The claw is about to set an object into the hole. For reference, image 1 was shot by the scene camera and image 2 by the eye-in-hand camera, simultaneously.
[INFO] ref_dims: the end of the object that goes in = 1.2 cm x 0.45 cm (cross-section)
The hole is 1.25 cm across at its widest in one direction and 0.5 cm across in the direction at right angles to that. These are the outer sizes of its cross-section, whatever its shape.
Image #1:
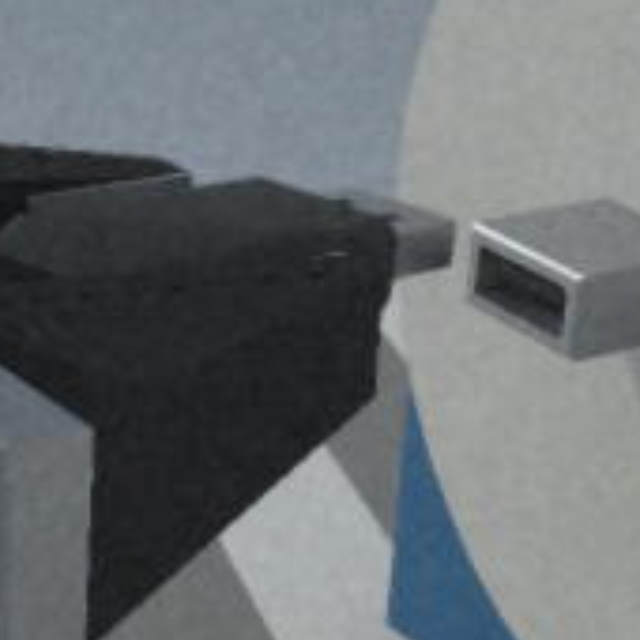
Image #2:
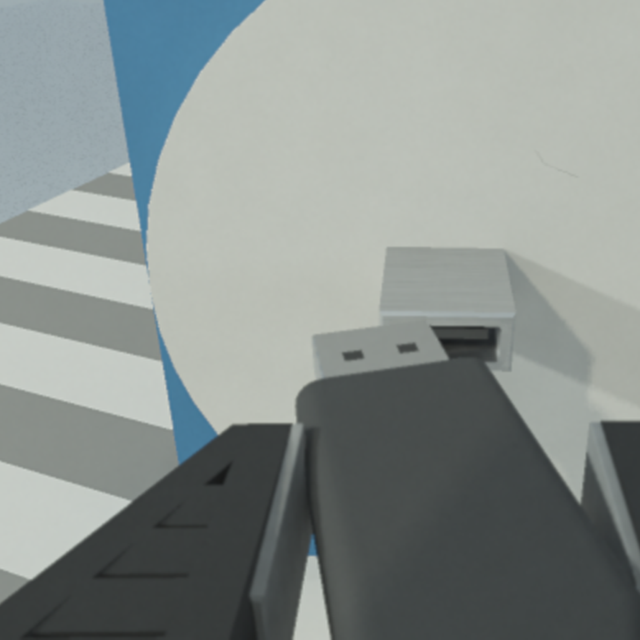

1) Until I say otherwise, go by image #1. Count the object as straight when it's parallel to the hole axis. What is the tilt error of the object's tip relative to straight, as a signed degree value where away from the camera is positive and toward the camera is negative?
+16°
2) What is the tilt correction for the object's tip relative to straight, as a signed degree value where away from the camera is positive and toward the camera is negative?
-16°
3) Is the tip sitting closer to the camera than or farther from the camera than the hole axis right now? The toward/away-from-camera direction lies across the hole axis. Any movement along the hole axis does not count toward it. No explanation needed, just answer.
Farther
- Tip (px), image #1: [402, 226]
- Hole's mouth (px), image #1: [520, 291]
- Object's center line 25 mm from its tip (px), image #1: [219, 263]
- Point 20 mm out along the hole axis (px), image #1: [341, 328]
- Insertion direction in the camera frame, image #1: [0.75, -0.13, 0.65]
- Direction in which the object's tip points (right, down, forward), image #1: [0.55, -0.11, 0.83]
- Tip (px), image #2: [370, 345]
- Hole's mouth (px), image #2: [446, 343]
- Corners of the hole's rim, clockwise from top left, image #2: [392, 324], [501, 326], [499, 362], [392, 360]
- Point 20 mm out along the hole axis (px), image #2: [450, 464]
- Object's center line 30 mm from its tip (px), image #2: [451, 547]
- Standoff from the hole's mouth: 7.7 mm
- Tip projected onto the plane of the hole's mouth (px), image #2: [375, 307]
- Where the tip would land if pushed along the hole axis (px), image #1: [468, 214]
